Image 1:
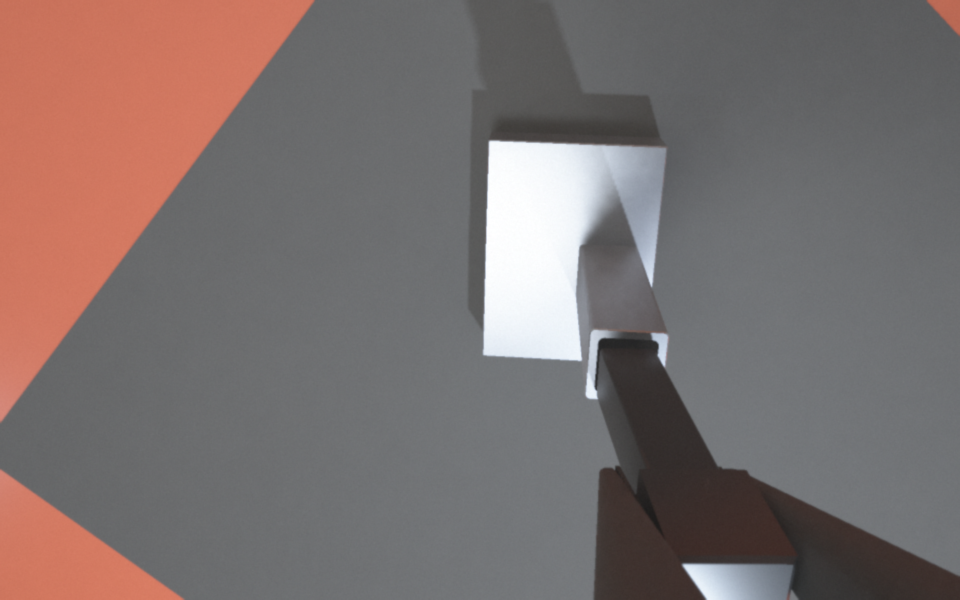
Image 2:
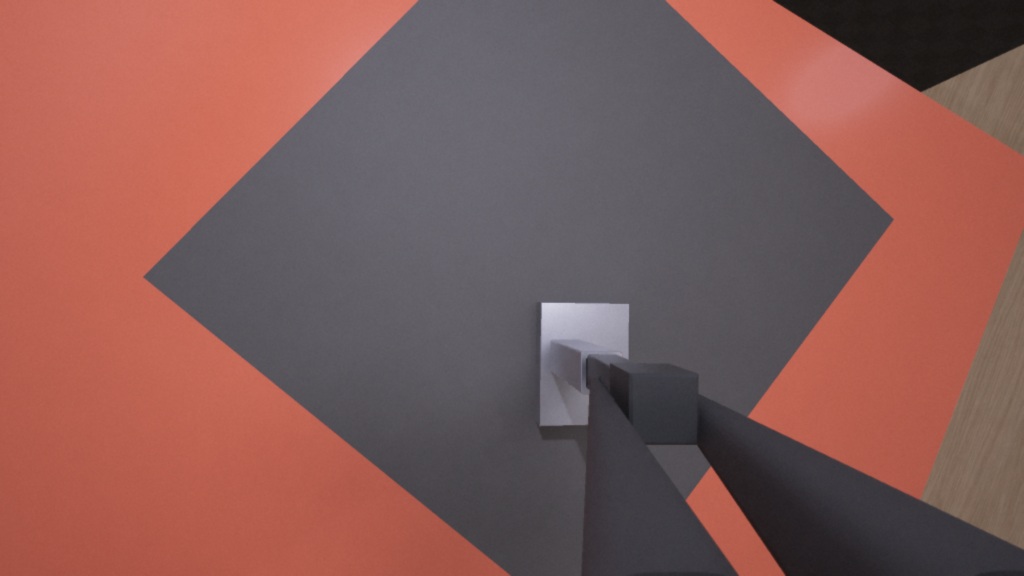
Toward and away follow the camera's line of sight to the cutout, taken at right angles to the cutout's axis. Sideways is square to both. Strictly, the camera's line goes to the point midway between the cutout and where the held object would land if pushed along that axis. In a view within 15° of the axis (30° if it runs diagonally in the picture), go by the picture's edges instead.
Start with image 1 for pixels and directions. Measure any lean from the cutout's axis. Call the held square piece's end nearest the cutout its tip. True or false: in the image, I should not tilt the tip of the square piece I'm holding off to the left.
True
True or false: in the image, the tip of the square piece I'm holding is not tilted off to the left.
False
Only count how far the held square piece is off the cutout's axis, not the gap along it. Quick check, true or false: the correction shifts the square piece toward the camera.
True
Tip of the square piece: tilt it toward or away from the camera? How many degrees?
Away, 2°
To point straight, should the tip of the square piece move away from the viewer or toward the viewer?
away
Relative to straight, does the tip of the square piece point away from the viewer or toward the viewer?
toward
